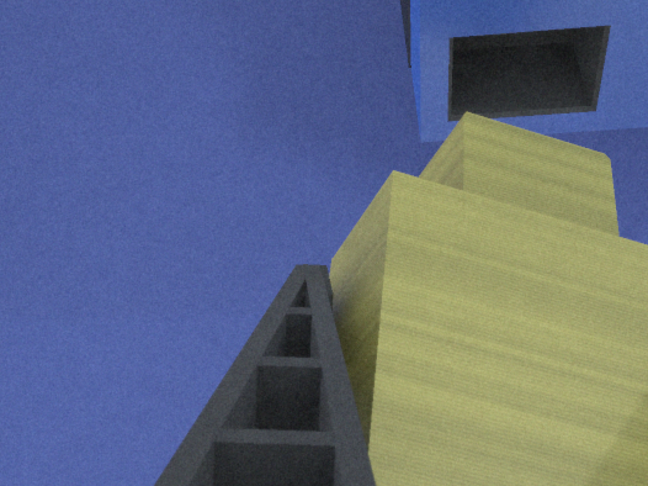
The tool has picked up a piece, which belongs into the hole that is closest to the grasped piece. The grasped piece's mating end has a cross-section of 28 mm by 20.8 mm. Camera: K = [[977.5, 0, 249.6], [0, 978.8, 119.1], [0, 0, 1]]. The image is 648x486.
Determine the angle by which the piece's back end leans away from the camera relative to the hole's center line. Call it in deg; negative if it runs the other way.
2
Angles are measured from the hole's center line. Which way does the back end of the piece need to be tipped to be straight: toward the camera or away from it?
The back end needs to be tipped toward the camera.
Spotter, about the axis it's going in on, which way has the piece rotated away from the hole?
Clockwise
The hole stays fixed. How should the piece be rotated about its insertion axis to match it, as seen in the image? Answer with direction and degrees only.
counterclockwise 23 degrees
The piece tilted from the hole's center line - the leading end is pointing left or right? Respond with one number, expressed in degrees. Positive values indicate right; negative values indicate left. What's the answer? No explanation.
8
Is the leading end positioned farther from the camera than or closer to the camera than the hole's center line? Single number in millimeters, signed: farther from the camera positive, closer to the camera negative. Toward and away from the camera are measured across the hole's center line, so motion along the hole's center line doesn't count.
-2.6
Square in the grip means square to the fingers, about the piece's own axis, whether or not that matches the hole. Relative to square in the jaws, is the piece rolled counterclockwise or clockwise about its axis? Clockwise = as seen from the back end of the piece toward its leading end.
clockwise
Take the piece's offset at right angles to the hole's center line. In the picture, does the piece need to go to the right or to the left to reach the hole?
It needs to go to the right.
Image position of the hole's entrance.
[525, 75]
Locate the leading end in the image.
[509, 163]
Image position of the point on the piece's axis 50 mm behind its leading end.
[518, 422]
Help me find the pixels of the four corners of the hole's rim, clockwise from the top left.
[453, 40], [605, 28], [592, 108], [451, 118]
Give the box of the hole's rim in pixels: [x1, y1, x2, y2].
[451, 28, 605, 118]
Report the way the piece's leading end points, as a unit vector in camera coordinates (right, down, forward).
[0.14, -0.76, 0.64]
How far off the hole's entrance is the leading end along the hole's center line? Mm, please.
24.5 mm
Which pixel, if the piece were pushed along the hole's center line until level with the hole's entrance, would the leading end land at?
[490, 74]
